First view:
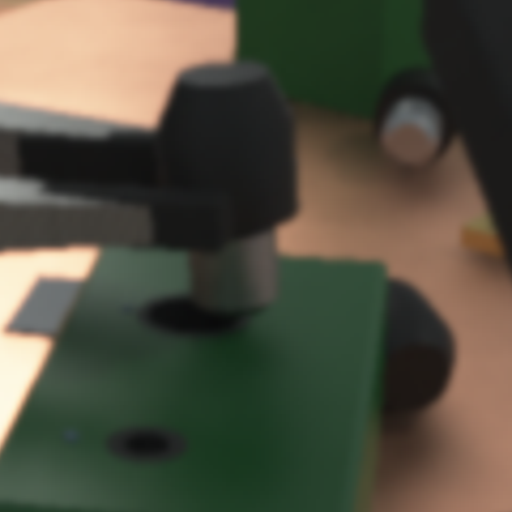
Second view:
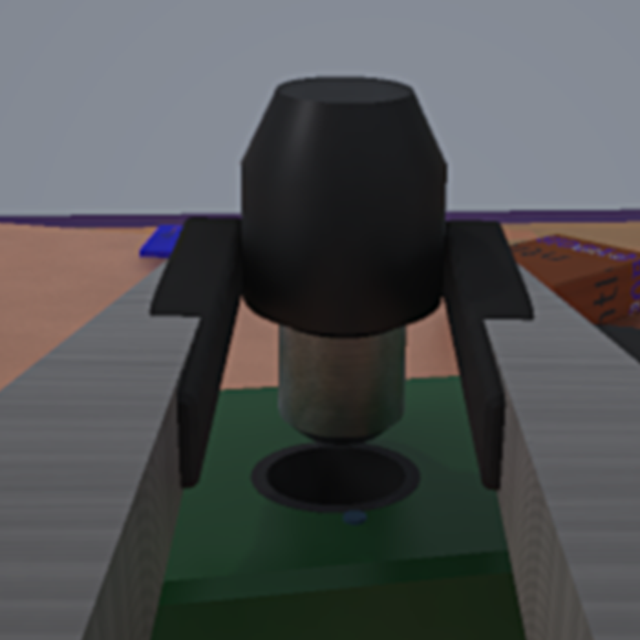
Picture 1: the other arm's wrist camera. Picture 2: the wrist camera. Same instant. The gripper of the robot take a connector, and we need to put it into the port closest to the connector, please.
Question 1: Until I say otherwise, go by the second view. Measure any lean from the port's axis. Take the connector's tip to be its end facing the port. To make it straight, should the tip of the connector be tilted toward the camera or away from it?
The tip should be tilted 5° toward the camera.
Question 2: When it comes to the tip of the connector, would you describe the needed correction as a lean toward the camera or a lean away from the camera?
Toward
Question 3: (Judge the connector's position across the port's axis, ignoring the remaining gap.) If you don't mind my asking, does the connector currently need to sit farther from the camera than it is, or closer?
closer
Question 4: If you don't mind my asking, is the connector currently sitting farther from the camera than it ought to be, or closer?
farther
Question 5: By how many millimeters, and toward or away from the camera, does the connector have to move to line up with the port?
6.4 mm toward the camera.
